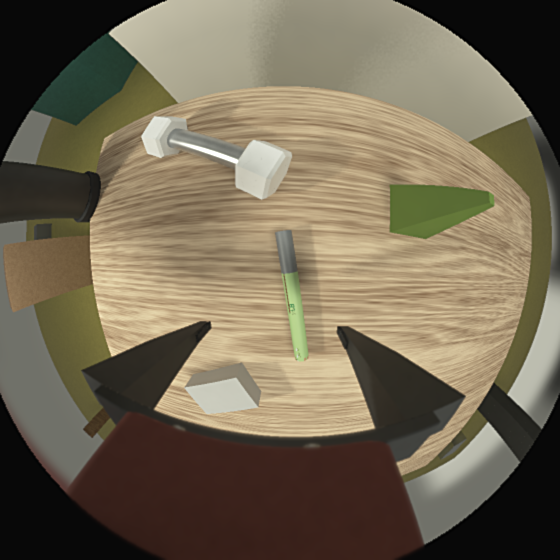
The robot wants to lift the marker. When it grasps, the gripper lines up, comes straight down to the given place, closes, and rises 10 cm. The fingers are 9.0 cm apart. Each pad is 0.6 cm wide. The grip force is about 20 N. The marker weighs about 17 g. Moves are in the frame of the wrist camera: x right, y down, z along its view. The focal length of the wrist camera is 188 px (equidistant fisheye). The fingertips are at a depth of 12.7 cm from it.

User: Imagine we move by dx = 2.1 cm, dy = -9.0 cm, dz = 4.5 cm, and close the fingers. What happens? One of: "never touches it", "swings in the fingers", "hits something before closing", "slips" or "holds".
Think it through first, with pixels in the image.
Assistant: Open fingertips: (249, 220) and (342, 222)
Their height above the table: 0.9 cm
Way in: clear.
Between the pads: nothing. They close 0.7 cm to the side of it.
Answer: never touches it
